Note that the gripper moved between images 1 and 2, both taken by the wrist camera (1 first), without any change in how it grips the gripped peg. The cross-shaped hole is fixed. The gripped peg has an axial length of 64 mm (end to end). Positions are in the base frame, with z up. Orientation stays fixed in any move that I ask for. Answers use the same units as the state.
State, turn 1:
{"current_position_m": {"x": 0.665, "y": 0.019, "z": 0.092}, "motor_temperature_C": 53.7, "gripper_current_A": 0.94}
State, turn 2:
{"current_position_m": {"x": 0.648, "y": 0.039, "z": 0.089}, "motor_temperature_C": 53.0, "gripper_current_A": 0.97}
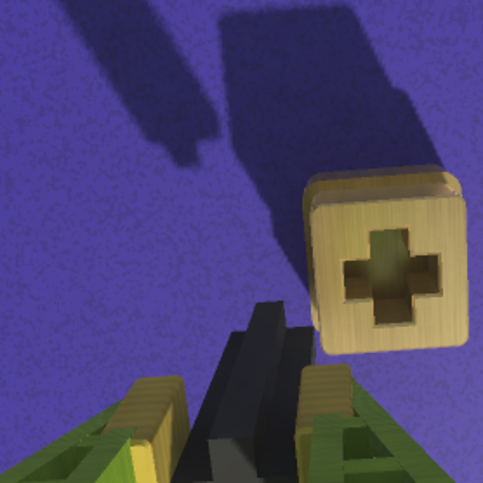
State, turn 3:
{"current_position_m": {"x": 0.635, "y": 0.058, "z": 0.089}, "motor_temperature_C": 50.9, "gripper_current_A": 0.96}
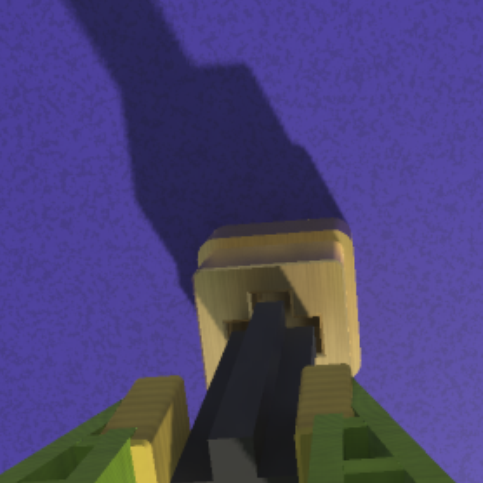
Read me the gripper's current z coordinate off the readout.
0.089
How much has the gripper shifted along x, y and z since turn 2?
{"x": -0.013, "y": 0.019, "z": 0.000}
